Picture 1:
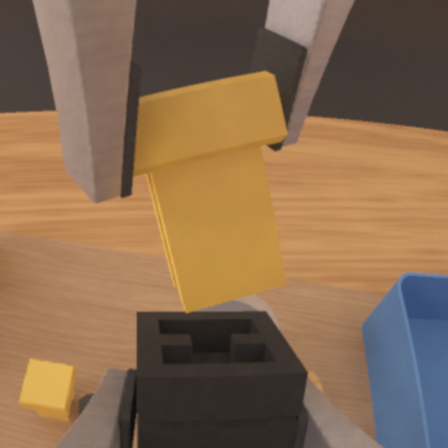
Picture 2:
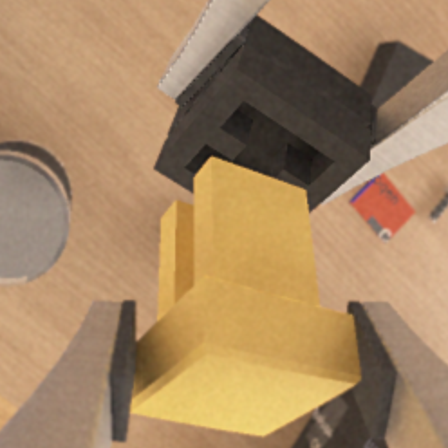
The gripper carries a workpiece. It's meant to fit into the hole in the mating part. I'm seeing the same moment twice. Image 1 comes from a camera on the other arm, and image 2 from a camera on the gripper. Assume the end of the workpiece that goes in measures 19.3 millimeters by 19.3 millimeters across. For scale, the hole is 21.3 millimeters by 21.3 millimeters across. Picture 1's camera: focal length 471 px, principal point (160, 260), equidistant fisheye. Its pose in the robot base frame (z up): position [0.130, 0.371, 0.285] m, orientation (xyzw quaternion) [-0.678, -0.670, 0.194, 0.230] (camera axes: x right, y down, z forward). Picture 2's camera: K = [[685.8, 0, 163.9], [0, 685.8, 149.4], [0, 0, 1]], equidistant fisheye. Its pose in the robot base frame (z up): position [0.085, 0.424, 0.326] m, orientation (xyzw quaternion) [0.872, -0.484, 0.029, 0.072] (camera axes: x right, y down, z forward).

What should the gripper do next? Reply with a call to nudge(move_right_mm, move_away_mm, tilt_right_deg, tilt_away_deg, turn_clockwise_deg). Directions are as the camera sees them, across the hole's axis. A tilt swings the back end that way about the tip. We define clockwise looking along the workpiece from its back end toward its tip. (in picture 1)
nudge(-1.8, -2.5, 15, 2, 3)
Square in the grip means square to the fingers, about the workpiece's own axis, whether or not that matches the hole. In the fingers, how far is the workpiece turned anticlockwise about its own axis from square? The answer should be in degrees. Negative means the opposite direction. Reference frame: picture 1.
-26.3
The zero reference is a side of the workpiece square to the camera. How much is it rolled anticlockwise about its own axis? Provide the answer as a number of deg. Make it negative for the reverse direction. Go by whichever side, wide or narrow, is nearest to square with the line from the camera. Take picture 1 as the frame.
9.5
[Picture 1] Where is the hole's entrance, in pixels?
(212, 339)
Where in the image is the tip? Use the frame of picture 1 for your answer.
(225, 283)
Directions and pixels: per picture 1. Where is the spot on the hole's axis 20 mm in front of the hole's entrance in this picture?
(218, 243)
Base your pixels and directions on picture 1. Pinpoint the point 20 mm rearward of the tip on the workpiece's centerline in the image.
(203, 186)
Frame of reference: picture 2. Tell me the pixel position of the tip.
(232, 204)
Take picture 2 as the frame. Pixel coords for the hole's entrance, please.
(257, 164)
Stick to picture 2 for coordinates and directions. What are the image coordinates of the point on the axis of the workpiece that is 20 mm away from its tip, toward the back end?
(236, 299)
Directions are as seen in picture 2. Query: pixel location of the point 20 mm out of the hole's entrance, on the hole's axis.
(240, 238)
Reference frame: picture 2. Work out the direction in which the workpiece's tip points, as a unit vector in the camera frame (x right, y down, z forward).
[0.03, -0.73, 0.68]
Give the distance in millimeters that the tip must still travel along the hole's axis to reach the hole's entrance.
11 mm
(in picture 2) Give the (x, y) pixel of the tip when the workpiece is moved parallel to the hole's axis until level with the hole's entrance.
(242, 165)
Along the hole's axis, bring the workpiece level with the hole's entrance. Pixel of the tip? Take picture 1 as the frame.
(221, 334)
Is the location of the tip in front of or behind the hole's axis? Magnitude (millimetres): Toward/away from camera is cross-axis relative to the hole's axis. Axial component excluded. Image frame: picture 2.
1 mm behind
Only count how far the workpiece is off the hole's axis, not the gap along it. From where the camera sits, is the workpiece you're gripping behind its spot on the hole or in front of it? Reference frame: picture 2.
Behind
